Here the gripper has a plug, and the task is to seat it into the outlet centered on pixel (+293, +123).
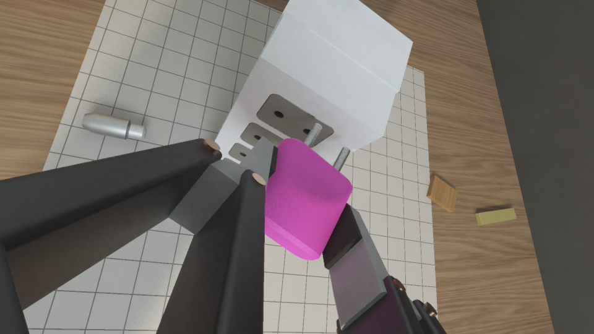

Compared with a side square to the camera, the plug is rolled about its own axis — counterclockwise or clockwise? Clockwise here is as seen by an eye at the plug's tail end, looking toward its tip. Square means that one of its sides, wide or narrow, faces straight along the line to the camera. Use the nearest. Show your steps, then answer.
Across its tip, its midline runs from [315, 122] to [349, 151]
Square to the camera, that would run from [312, 126] to [353, 149]
So it's rolled about 19° clockwise
Answer: Clockwise
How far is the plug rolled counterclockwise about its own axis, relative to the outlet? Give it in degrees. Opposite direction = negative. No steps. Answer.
-3
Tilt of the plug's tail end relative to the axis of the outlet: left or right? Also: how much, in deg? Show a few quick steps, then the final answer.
Tip at [332, 137]
50 mm back along its center line: [283, 223]
If it were straight, that would be at [298, 231]
The difference has a component of 16.9 px left
At about 2.34 px/mm, that's 16.9 / 2.34 = 7.2 mm
Its tail end leans asin(7.2 / 50) = 8° that way, so its tip points right
Answer: Left, 8°
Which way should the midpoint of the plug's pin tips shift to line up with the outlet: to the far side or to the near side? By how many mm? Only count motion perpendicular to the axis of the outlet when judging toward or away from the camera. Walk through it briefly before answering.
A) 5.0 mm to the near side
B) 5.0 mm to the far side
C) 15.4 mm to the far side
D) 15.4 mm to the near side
Tip at [332, 137], outlet at [293, 123]
Gap along the axis ≈ 8.5 mm
Pushed straight in, it lands at [337, 124]
Its miss has a component of 16.0 px to the near side
Scale that way ≈ 1.04 px/mm
Offset = 16.0 / 1.04 = 15.4 mm
Answer: C
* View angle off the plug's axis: 56°
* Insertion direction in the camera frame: [0.35, -0.84, 0.42]
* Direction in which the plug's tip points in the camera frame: [0.47, -0.77, 0.43]
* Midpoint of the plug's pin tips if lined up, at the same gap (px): [288, 135]
